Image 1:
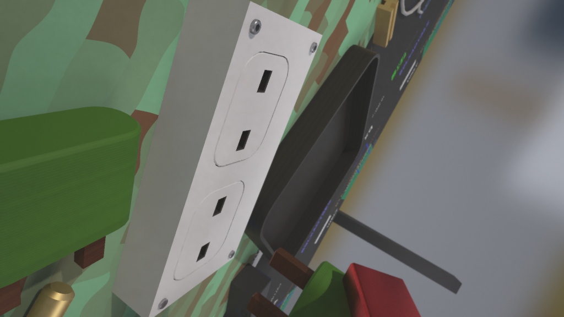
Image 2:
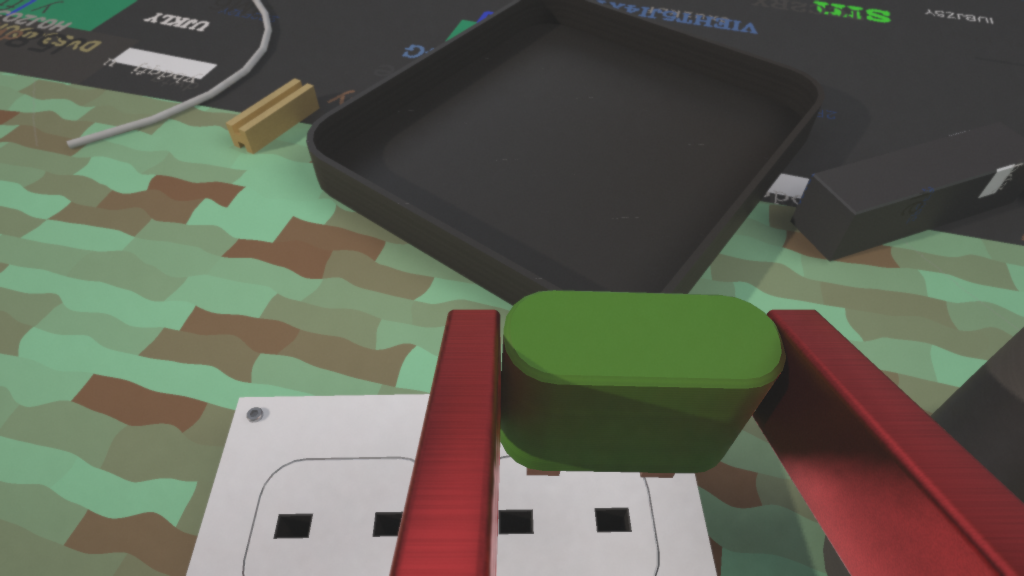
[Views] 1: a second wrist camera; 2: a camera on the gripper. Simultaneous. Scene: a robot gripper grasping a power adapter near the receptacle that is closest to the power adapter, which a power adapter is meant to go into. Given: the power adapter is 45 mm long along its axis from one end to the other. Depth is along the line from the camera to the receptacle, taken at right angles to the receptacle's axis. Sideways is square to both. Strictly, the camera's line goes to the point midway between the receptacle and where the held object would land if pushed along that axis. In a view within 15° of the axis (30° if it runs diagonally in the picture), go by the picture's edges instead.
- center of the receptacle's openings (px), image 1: (211, 229)
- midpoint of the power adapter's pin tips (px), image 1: (262, 278)
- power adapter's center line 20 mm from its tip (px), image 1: (307, 312)
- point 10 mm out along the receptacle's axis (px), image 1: (231, 243)
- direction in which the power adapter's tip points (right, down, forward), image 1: [-0.81, -0.50, 0.32]
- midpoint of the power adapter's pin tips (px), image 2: (598, 467)
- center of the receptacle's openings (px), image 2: (564, 520)
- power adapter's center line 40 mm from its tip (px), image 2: (638, 352)
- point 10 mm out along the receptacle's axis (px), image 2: (567, 503)
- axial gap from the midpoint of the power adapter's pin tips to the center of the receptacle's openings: 26.6 mm
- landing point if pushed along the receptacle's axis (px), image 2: (586, 519)
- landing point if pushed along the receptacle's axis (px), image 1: (207, 239)
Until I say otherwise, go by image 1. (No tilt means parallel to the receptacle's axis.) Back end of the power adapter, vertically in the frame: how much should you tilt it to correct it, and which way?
3°, up
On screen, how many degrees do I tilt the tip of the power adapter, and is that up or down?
3°, down
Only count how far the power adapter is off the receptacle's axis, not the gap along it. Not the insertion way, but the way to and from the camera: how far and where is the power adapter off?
3.2 mm too far from the camera
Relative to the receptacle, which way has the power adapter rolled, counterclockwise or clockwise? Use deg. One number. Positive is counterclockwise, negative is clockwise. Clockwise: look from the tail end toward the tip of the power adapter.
-1
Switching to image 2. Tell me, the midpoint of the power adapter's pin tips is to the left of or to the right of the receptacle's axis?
right
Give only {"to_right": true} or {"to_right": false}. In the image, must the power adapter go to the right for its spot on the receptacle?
{"to_right": false}
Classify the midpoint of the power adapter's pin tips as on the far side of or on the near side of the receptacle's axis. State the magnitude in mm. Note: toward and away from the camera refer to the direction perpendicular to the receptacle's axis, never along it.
far side, 1.6 mm
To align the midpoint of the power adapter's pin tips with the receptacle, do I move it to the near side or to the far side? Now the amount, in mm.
near side, 1.6 mm
